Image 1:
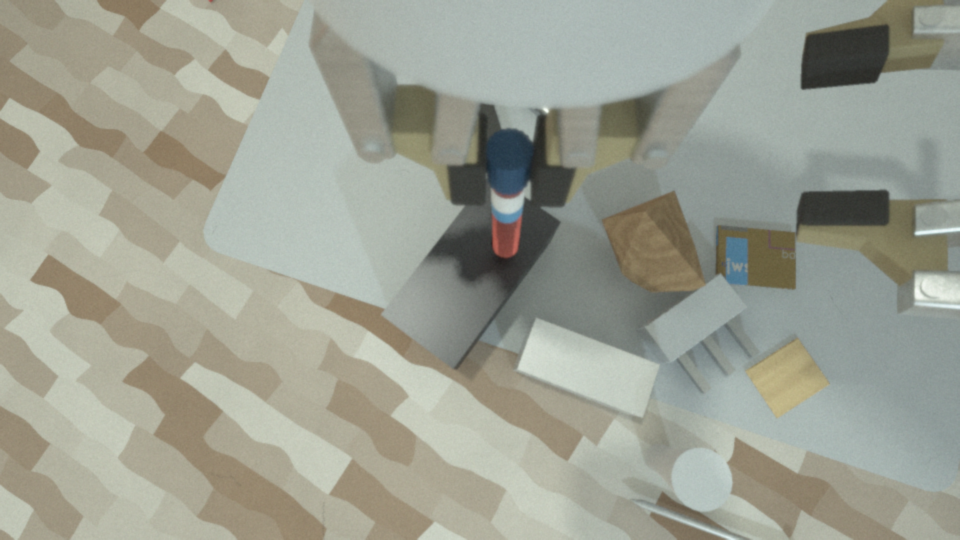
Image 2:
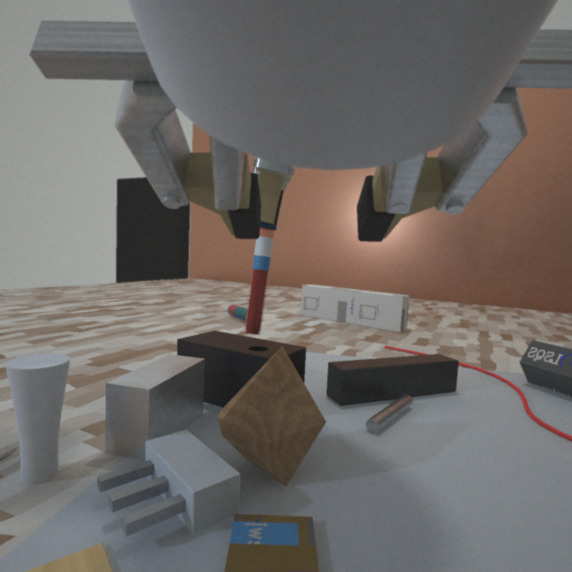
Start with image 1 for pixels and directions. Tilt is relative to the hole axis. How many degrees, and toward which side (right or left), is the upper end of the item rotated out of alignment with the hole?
2° to the left
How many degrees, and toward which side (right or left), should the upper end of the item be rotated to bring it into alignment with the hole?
2° to the right
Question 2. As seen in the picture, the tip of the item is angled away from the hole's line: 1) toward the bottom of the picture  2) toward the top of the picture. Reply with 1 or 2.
1
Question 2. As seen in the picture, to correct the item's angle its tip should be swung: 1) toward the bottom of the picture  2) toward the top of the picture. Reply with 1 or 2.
2
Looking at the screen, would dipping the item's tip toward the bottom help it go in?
No
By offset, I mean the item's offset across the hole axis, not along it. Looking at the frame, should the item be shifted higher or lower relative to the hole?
Higher
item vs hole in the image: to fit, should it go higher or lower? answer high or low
high
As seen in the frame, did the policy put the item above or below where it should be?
Below
